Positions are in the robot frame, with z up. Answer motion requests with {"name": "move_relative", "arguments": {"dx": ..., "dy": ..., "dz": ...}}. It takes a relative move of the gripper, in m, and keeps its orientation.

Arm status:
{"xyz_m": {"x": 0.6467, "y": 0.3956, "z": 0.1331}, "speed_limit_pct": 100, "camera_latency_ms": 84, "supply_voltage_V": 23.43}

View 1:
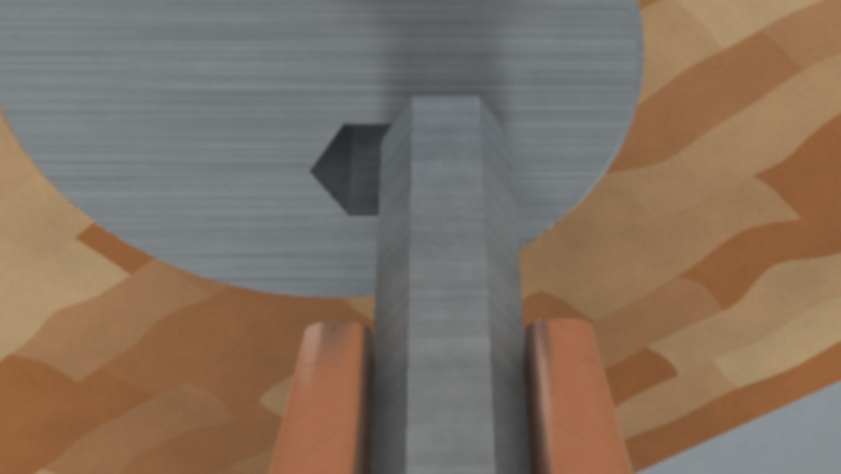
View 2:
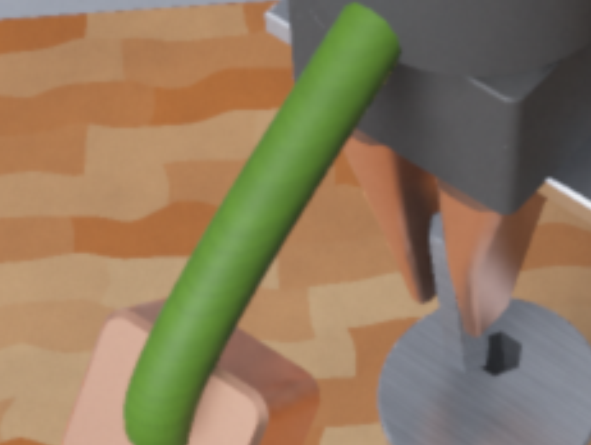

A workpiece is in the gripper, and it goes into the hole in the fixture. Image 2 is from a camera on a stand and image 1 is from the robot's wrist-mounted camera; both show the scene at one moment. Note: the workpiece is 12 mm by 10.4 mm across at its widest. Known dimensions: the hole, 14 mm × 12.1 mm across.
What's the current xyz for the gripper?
{"x": 0.6467, "y": 0.3956, "z": 0.1331}
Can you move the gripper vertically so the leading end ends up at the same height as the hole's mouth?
{"name": "move_relative", "arguments": {"dx": 0.0000, "dy": 0.0000, "dz": -0.0002}}
